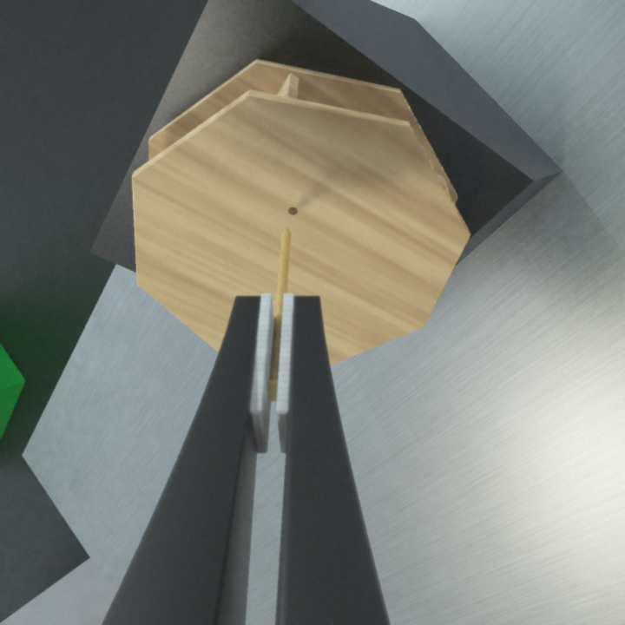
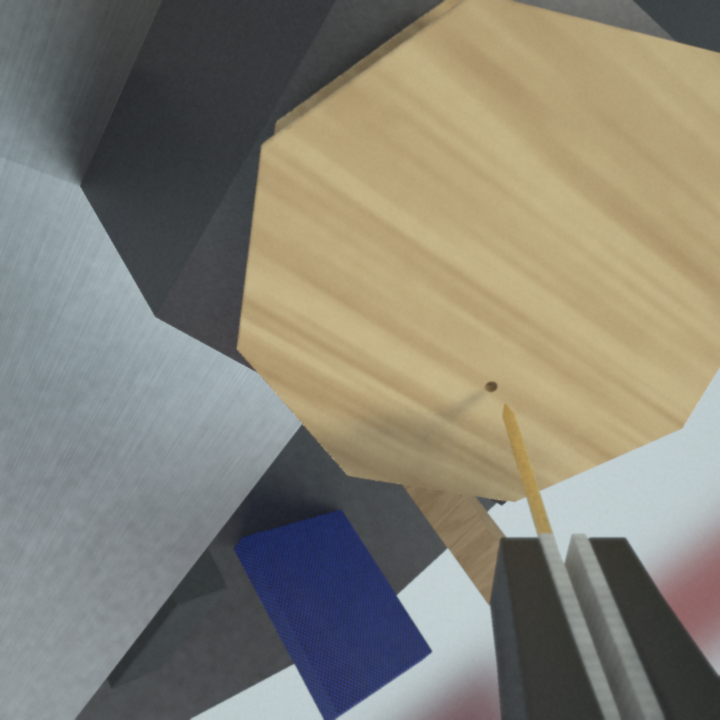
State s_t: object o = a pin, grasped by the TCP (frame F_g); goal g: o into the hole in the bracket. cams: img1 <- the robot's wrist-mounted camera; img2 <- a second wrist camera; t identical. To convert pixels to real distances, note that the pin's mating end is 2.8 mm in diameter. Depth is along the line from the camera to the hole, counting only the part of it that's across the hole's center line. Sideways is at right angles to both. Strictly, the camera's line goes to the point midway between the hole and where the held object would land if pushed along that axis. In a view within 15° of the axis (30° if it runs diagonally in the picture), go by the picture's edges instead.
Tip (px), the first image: (287, 227)
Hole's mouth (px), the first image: (292, 211)
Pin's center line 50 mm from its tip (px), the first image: (278, 338)
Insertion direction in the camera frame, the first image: [0.01, -0.71, 0.71]
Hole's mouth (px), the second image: (491, 386)
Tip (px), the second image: (504, 403)
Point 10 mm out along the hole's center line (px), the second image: (499, 411)
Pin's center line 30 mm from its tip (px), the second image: (536, 505)
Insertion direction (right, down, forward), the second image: [0.00, -0.52, 0.85]
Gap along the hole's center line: 8 mm
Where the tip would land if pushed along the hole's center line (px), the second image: (498, 384)
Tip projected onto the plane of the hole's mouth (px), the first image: (288, 212)
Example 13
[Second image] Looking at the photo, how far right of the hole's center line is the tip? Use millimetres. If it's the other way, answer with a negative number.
2
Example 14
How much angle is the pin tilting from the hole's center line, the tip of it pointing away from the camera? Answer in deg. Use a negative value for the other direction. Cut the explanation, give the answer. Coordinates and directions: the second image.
-3
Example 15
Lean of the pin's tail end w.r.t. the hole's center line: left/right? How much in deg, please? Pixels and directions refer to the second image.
Left, 1 degree
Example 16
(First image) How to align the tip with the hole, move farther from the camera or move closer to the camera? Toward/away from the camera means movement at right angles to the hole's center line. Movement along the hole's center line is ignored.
Closer
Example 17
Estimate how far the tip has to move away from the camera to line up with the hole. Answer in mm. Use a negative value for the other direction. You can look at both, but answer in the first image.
-1
